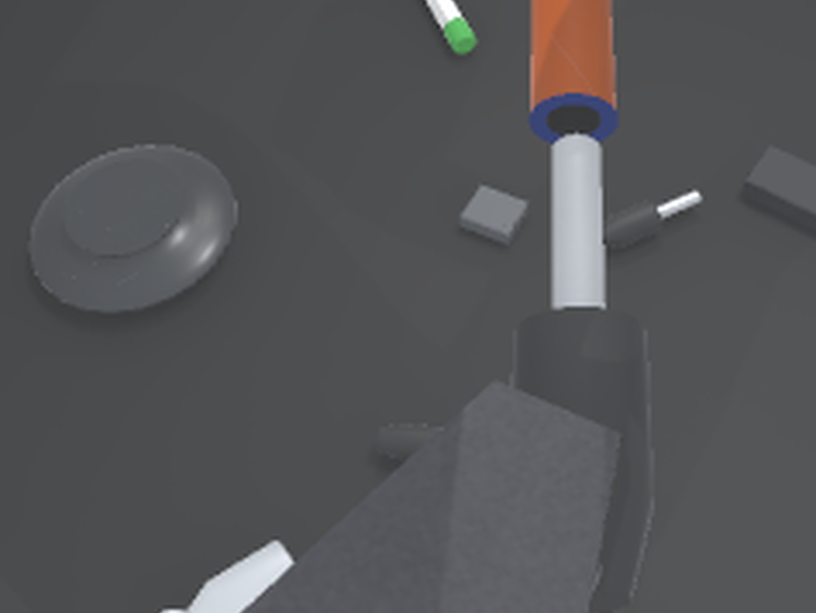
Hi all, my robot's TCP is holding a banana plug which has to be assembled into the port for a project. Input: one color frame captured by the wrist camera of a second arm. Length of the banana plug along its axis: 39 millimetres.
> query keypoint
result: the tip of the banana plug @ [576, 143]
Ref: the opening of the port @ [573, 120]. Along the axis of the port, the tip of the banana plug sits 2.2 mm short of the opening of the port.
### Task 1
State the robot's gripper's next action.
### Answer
It's lined up and straight, so push it straight in.

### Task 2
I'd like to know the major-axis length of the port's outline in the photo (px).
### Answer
56

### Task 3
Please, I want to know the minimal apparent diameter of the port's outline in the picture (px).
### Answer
33

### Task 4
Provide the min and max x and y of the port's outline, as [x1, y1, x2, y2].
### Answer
[546, 103, 601, 136]

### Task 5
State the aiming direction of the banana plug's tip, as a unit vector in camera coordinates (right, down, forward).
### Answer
[0.00, -0.92, 0.39]

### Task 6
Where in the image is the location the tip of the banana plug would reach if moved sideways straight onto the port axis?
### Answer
[574, 141]

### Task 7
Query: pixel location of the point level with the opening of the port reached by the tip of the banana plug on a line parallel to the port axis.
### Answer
[575, 121]
